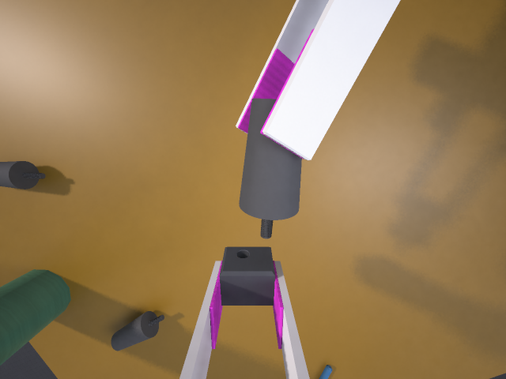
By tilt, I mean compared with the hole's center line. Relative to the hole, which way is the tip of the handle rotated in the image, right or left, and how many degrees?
Left, 3 degrees

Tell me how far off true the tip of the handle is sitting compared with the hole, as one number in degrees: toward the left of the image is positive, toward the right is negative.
3°

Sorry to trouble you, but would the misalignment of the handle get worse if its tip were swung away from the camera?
Yes

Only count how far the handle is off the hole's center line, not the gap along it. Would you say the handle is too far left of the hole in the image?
No

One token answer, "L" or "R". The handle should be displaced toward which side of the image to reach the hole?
L

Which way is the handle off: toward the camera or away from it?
Toward the camera, 4.3 mm.

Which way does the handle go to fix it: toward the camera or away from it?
Away from the camera, 4.3 mm.

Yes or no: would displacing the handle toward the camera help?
No
